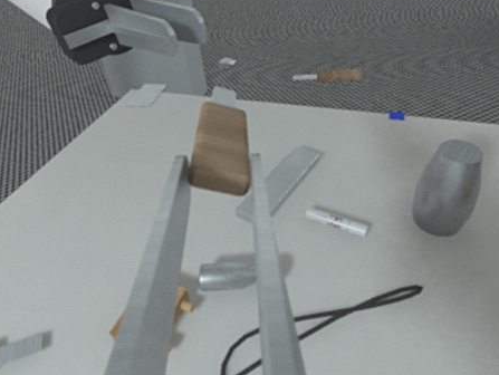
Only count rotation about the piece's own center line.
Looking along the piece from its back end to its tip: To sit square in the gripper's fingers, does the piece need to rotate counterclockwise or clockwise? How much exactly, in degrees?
16 degrees counterclockwise
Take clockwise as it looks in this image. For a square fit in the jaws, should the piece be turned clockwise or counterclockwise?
Counterclockwise
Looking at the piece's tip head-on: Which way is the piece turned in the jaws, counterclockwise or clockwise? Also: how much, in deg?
16 degrees counterclockwise
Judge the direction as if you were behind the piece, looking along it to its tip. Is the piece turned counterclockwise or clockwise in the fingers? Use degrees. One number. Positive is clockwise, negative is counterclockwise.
16
